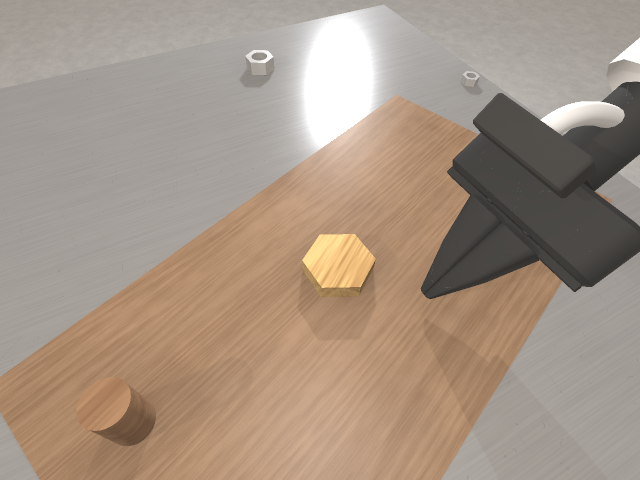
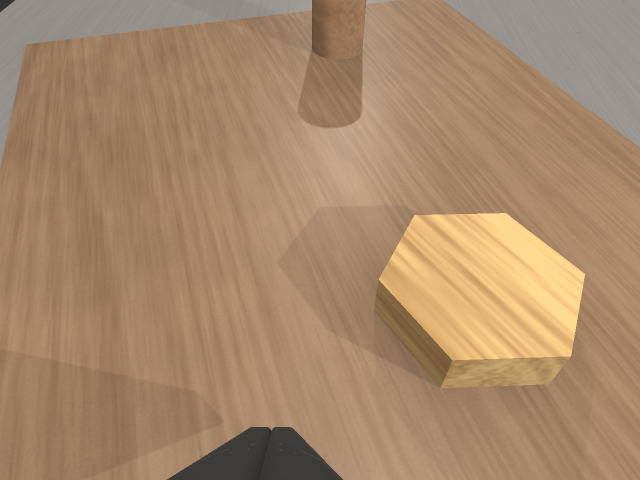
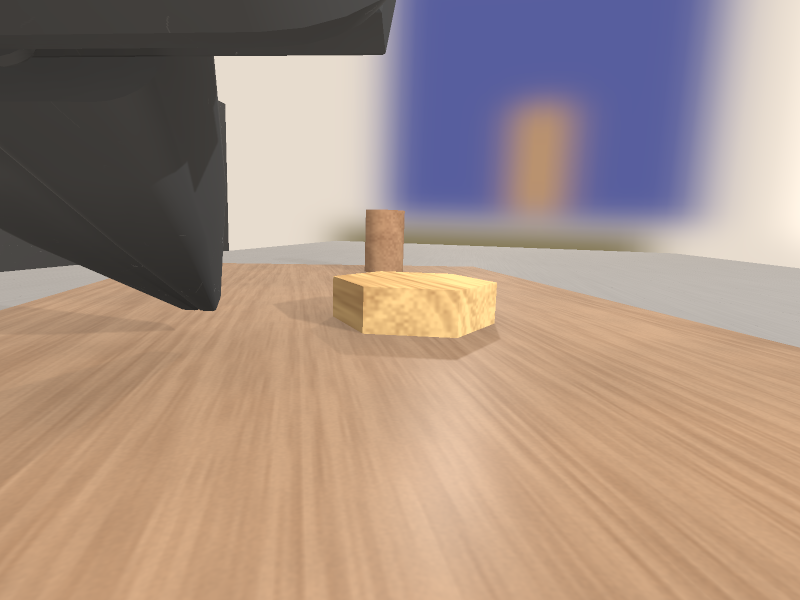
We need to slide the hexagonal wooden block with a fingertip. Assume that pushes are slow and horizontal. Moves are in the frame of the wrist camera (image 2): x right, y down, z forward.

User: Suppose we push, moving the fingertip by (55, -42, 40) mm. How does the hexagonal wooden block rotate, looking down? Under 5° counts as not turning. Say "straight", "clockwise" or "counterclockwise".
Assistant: clockwise
